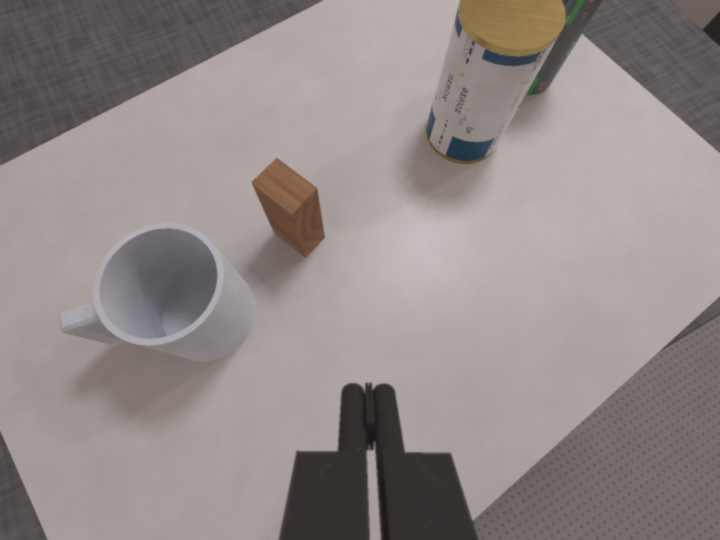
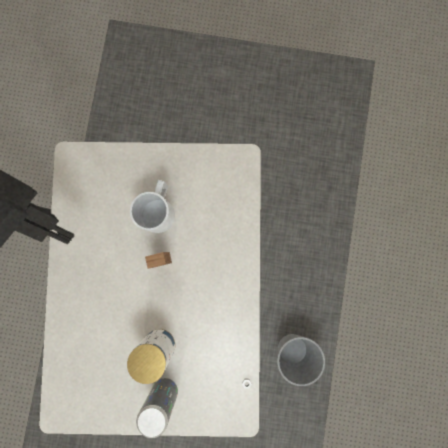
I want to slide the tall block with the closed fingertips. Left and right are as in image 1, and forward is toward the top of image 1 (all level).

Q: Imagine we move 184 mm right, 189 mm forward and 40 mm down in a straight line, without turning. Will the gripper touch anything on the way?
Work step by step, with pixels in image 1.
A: Path of the gripper's tip: (368, 394) to (651, 87)
Height above the table: 142 mm to 102 mm
Nothing is in the way.
Answer: No.
